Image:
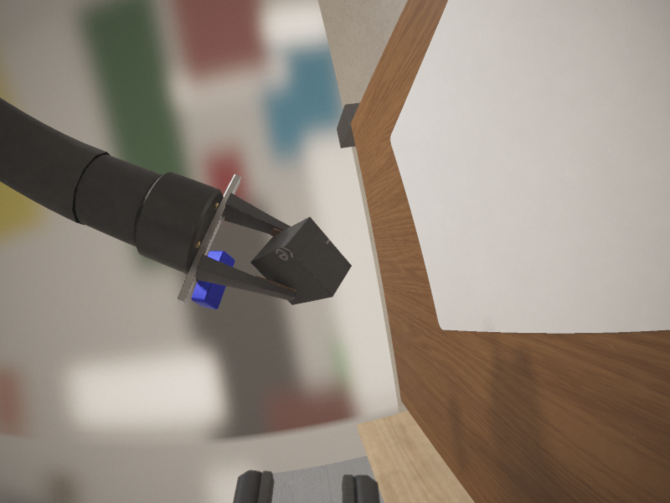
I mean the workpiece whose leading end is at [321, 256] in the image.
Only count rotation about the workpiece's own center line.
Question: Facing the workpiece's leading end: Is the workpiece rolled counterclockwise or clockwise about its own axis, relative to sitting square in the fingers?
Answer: Clockwise
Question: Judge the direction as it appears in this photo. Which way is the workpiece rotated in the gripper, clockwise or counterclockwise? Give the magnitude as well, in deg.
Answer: 19.1° clockwise
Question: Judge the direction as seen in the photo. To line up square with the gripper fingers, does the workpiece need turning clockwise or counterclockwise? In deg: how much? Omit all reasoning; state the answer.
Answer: 19.1° counterclockwise
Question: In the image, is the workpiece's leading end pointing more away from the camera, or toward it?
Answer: Toward
